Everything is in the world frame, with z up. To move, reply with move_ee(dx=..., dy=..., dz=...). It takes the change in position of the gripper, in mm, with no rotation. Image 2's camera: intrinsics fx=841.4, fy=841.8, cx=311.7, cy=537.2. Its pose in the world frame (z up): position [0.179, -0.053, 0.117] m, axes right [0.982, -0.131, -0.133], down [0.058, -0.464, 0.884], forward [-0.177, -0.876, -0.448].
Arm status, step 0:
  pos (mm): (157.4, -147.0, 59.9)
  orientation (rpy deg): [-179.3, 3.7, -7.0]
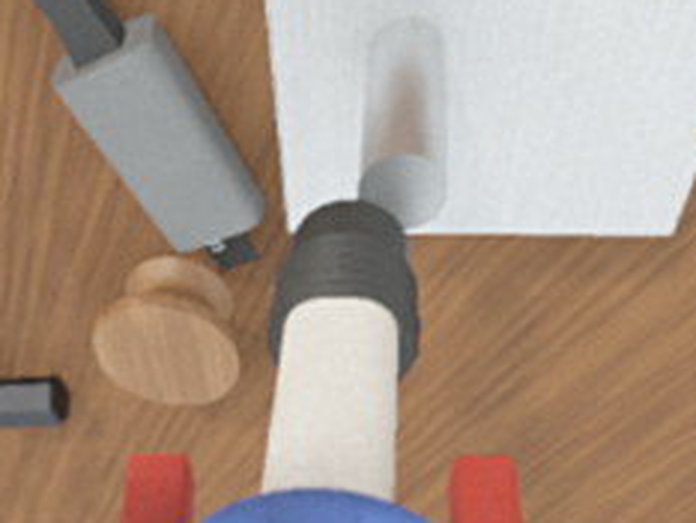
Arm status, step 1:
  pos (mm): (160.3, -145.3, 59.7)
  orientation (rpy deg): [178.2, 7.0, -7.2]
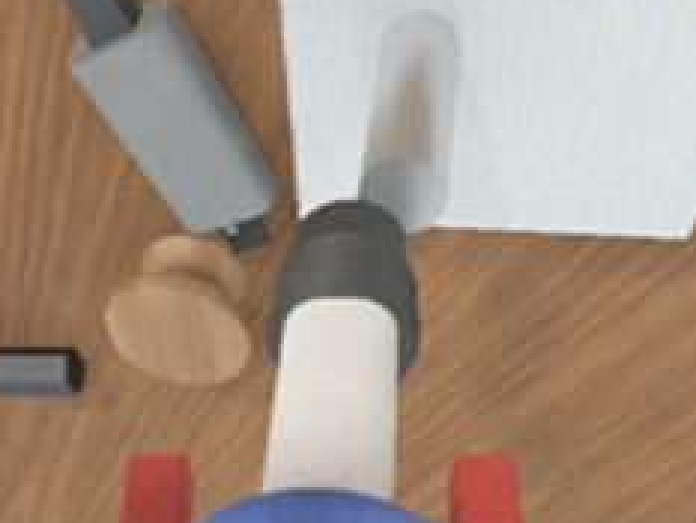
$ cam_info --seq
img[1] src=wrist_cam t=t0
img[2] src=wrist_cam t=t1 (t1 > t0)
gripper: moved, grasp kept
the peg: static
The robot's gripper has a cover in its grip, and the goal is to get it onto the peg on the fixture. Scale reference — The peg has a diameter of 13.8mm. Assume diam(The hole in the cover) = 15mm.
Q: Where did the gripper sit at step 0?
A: (157.4, -147.0, 59.9)
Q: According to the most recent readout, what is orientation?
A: [178.2, 7.0, -7.2]
